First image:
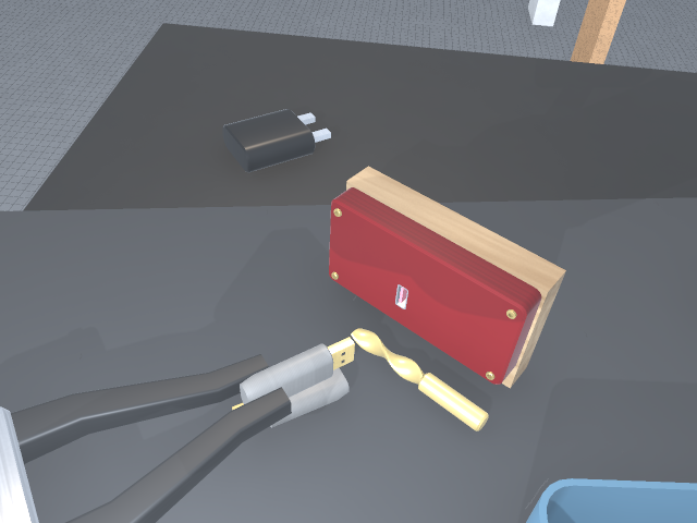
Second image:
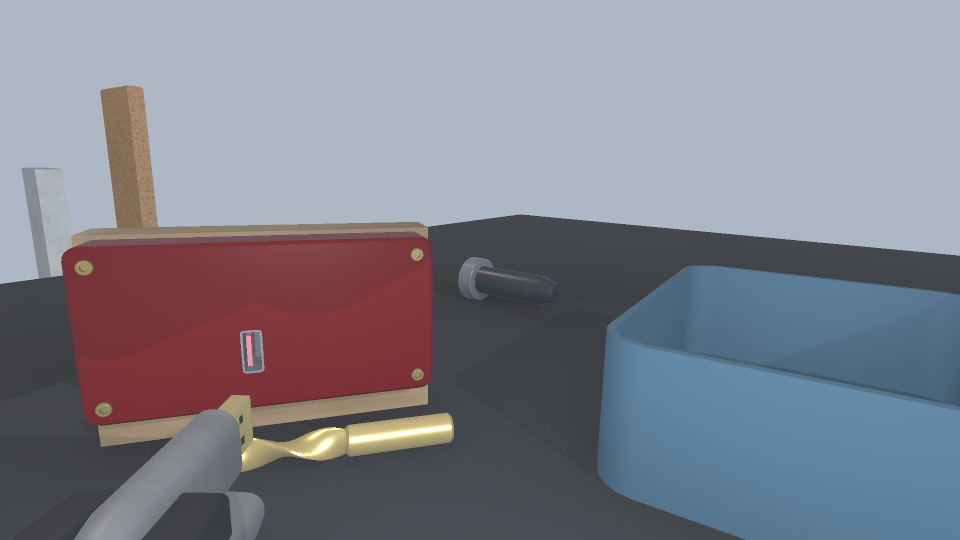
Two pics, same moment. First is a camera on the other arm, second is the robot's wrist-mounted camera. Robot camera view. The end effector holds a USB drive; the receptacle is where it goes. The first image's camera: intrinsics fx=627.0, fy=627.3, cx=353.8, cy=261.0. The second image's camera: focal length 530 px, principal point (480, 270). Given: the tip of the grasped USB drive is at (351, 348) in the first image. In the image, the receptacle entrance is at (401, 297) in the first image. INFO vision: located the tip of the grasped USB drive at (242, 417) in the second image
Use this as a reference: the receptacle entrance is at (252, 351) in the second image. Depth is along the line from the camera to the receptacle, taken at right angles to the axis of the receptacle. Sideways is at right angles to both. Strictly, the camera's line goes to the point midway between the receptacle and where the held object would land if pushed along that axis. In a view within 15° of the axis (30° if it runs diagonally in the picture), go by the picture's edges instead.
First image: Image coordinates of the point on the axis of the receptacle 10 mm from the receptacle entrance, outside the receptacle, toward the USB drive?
(388, 309)
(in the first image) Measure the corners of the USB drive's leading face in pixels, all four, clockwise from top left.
(349, 336), (355, 343), (354, 360), (348, 353)
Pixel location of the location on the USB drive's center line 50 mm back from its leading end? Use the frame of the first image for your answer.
(244, 398)
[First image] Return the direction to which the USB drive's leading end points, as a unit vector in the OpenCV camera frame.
[0.85, -0.34, 0.40]
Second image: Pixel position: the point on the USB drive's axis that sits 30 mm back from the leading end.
(172, 496)
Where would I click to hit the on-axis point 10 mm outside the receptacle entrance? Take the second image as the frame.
(249, 363)
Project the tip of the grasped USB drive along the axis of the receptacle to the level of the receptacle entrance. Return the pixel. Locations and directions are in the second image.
(254, 363)
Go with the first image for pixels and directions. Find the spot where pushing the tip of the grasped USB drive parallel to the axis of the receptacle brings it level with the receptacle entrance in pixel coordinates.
(401, 303)
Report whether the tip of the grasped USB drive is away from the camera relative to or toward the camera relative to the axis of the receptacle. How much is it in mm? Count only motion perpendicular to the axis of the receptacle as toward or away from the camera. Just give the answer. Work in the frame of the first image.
away, 3 mm
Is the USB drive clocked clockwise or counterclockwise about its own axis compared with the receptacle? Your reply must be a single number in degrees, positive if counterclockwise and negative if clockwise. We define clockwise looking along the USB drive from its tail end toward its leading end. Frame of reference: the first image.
0
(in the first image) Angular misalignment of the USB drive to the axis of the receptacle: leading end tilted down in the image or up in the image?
down
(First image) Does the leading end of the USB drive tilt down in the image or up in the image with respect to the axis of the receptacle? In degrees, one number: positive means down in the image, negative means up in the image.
16
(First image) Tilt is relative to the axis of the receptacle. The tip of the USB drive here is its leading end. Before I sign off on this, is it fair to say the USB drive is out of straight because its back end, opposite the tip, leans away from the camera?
Yes
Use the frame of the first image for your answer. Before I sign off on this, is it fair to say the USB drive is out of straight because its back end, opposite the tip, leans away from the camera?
Yes
